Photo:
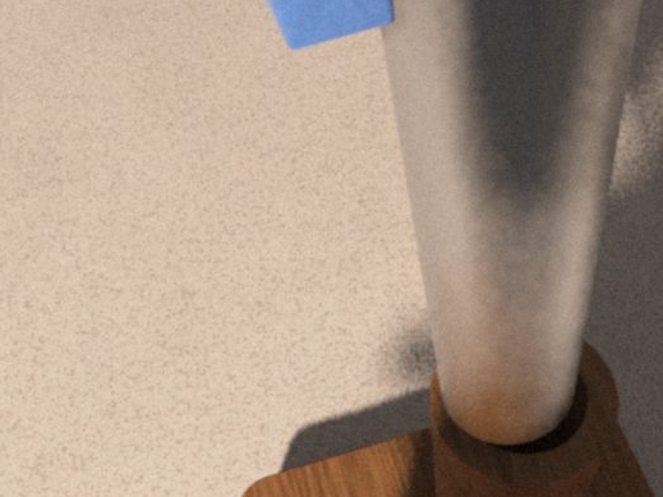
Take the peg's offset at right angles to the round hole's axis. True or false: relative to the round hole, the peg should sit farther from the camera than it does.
True

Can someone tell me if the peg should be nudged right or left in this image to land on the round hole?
It should be nudged right.

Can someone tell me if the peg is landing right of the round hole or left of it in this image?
It's landing left of it.

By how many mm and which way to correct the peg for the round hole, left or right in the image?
3.2 mm right

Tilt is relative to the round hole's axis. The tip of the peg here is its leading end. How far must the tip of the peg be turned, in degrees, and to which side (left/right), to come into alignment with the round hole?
4 degrees, left

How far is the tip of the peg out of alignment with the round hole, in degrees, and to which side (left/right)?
4 degrees, right
